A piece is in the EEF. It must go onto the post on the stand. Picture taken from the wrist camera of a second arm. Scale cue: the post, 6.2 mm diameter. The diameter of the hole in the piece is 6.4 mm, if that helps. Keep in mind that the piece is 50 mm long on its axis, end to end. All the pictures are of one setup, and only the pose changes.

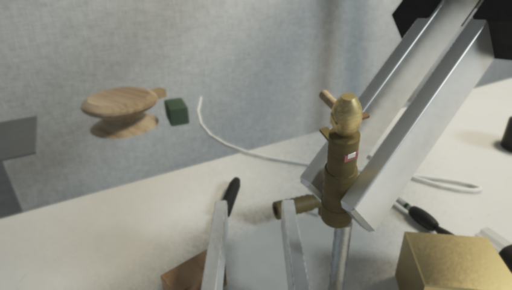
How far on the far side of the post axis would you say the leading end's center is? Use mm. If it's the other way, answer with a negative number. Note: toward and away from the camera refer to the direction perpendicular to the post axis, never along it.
-2
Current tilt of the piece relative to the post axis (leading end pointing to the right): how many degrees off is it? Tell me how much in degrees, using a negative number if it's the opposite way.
0
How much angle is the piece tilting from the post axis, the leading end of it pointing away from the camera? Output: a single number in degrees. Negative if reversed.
+14
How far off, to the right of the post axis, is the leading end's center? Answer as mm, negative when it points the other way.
-3
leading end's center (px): (336, 215)
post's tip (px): (343, 222)
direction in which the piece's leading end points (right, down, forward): [0.09, 0.76, 0.65]

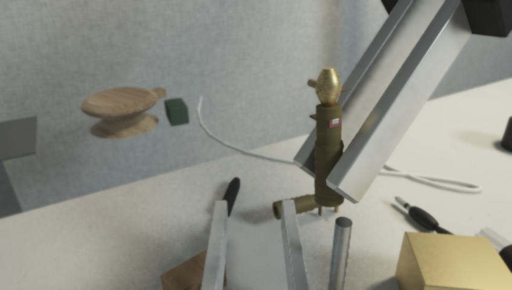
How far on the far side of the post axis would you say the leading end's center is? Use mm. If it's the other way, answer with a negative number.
+8
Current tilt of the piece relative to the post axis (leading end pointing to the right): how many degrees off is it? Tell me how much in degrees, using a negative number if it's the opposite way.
+5
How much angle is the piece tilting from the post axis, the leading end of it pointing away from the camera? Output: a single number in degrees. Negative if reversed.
-5
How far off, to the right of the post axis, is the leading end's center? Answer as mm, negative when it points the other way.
-6
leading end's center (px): (329, 200)
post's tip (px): (343, 222)
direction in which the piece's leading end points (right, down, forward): [0.08, 0.93, 0.36]

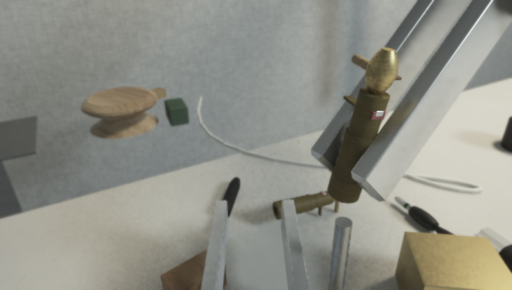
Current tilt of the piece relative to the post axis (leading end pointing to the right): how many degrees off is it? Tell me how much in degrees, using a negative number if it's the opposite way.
-9
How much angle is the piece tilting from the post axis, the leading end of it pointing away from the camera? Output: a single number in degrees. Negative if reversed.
+1
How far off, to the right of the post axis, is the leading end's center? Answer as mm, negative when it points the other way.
-1
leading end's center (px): (342, 193)
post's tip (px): (343, 222)
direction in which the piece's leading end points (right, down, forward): [-0.12, 0.86, 0.50]

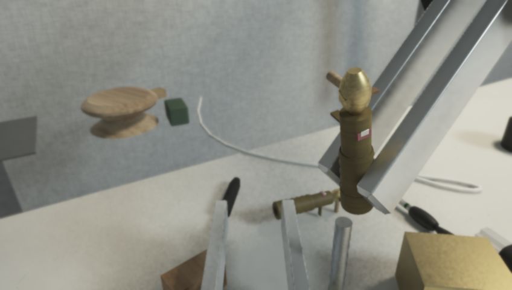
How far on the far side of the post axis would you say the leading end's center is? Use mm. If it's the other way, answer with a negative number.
-1
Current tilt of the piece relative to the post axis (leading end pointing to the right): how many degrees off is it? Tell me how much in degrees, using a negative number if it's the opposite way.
+6
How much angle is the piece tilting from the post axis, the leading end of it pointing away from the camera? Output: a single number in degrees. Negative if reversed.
+13
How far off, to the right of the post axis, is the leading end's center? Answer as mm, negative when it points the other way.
+4
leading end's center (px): (357, 202)
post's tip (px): (343, 222)
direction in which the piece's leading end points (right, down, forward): [0.19, 0.78, 0.60]
